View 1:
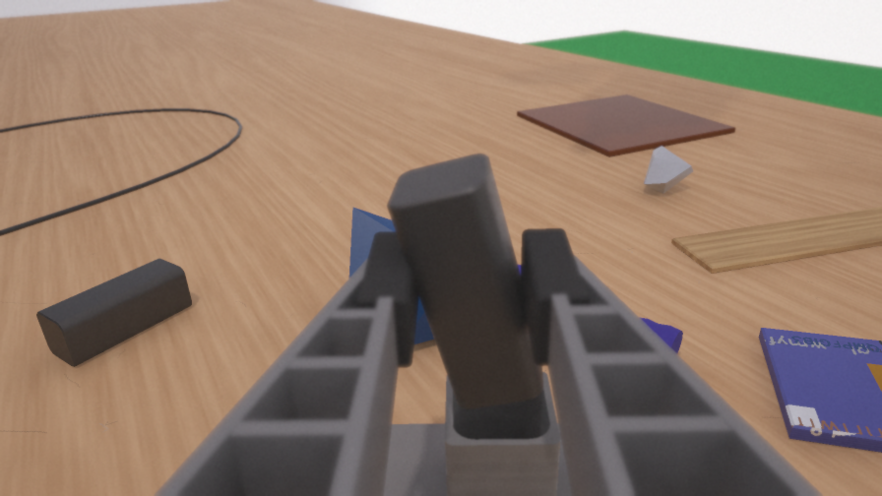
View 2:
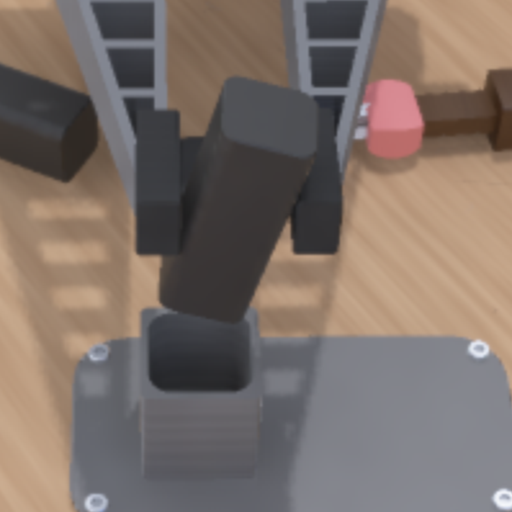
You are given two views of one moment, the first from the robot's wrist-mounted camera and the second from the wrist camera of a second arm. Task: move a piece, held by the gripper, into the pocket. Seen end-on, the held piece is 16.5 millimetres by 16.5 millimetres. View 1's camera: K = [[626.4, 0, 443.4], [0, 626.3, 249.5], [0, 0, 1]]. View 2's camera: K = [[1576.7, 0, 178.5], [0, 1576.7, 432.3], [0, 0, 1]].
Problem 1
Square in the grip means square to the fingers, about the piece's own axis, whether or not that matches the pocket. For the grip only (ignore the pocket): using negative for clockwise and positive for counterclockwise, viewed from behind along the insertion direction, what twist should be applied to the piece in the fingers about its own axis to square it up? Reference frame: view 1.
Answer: 4°
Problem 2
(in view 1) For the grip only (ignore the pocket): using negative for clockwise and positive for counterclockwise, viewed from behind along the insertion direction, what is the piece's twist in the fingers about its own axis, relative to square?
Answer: -4°
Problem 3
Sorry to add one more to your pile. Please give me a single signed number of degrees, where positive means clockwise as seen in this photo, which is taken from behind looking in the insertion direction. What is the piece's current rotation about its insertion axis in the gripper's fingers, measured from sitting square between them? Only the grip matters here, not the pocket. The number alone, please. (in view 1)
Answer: 4
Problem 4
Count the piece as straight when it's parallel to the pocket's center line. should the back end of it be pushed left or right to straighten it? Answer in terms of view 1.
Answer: right
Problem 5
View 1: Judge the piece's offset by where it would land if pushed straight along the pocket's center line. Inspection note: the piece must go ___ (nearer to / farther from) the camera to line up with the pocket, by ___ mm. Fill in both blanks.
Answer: Farther from, 5.7 mm
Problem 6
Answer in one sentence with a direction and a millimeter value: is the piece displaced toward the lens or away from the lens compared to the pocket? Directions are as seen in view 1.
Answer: It is displaced 5.7 mm toward the lens.
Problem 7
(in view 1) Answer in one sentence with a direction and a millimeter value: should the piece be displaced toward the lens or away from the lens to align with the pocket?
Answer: It should be displaced 5.7 mm away from the lens.
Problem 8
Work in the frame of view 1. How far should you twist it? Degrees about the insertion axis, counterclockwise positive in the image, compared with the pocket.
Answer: +4
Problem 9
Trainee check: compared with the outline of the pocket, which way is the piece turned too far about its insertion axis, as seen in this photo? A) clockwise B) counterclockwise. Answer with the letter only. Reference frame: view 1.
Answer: A
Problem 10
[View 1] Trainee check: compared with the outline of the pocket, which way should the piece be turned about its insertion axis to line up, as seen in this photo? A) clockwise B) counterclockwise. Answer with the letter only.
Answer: B
